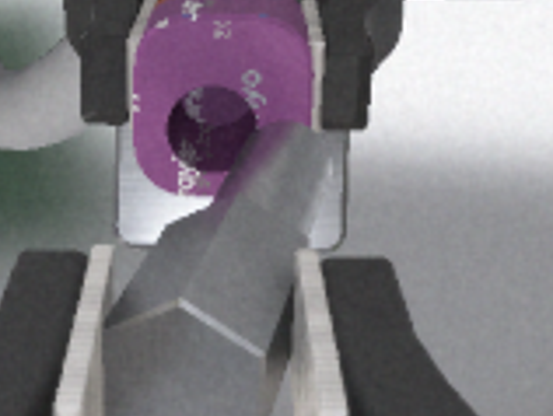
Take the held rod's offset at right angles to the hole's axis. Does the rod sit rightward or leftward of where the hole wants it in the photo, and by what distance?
Rightward, 10.2 mm
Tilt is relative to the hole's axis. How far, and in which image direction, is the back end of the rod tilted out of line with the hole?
10° to the left
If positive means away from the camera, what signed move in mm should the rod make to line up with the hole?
-1.6 mm
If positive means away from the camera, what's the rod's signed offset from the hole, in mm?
+1.6 mm
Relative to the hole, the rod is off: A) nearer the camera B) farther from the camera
B
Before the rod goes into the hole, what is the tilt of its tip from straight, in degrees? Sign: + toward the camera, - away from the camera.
+2°
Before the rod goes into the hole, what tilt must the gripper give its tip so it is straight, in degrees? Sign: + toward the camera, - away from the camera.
-2°
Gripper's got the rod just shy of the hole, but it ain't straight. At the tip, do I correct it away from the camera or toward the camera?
Away
